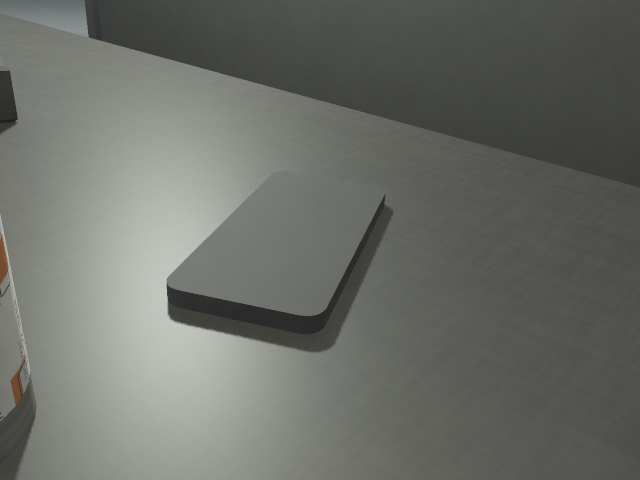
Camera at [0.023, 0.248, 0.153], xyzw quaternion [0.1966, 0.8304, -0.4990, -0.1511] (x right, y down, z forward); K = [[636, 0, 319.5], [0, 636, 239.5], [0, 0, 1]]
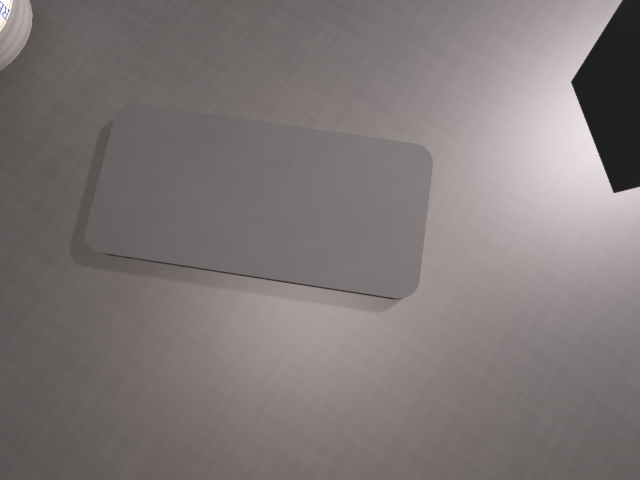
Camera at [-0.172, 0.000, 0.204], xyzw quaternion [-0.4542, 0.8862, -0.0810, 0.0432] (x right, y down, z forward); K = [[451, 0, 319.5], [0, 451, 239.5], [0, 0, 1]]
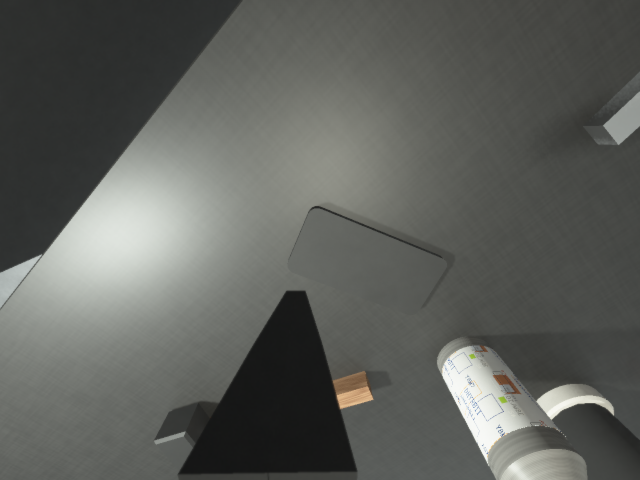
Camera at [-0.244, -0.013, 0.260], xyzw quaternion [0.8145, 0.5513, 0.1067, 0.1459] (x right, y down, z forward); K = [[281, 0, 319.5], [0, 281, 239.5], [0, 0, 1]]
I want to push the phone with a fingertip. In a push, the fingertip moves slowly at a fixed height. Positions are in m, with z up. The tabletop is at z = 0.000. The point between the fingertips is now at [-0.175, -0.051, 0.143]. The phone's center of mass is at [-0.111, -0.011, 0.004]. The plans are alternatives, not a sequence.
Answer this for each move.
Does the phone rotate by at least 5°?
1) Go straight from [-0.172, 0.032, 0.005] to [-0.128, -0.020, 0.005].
Yes.
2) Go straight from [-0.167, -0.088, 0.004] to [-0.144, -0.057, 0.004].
No.
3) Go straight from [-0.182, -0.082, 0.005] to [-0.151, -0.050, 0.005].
No.
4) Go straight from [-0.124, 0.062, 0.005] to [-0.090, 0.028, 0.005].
Yes.
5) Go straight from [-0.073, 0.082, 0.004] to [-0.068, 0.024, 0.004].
Yes.
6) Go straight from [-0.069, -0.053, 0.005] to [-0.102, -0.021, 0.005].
No.
